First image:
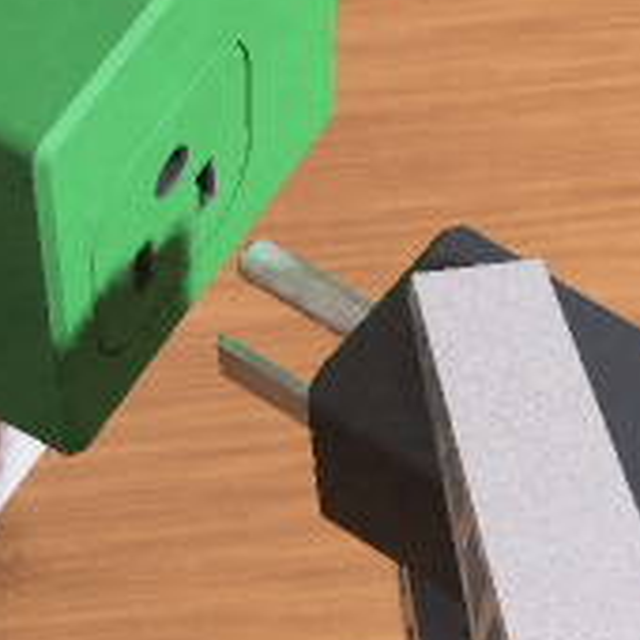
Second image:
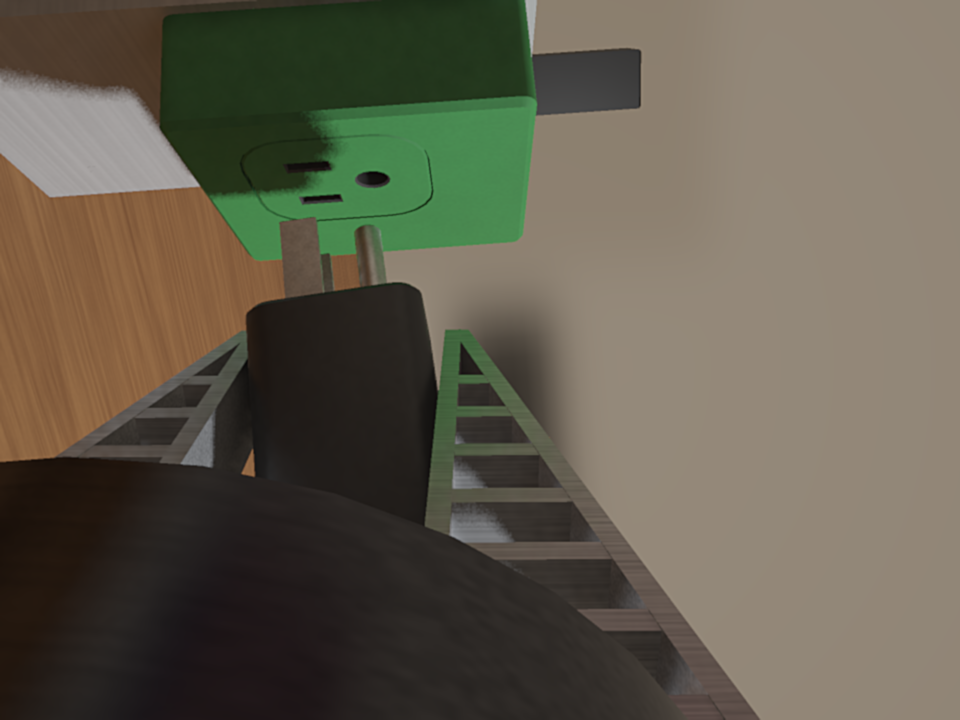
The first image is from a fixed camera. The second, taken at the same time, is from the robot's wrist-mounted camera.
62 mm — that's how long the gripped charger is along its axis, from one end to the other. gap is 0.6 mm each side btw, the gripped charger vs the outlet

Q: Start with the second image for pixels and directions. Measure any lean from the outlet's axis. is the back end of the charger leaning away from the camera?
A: no

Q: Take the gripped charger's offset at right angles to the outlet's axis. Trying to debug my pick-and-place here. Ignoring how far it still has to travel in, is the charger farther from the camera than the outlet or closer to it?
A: Closer

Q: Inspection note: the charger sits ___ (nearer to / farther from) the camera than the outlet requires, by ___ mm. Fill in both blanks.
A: Nearer to, 4.1 mm
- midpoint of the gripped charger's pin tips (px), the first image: (252, 286)
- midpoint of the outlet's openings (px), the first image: (173, 201)
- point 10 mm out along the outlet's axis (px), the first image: (251, 242)
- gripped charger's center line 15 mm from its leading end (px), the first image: (362, 354)
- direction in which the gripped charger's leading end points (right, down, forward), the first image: [-0.81, -0.49, 0.32]
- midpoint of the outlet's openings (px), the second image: (341, 181)
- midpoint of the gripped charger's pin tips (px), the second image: (334, 234)
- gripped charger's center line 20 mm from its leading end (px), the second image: (345, 334)
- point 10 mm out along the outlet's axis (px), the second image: (343, 230)
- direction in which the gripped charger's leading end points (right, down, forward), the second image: [-0.16, -0.92, 0.36]
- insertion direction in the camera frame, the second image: [-0.08, -0.96, 0.26]
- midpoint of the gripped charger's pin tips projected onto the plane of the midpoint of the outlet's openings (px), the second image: (332, 171)
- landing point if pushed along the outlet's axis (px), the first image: (152, 234)
